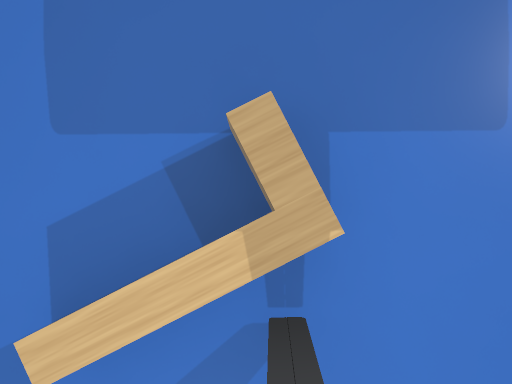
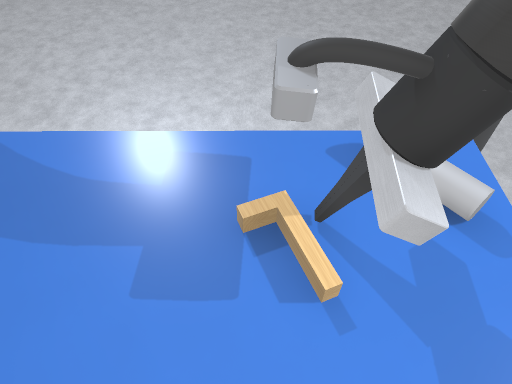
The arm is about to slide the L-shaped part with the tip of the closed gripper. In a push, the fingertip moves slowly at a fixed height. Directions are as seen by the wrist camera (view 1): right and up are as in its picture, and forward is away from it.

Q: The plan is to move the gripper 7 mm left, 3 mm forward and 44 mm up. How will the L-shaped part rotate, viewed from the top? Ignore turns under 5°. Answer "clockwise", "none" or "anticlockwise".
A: anticlockwise

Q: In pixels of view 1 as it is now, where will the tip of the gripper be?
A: [266, 194]

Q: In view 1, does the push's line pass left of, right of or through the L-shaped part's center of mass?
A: Right of it
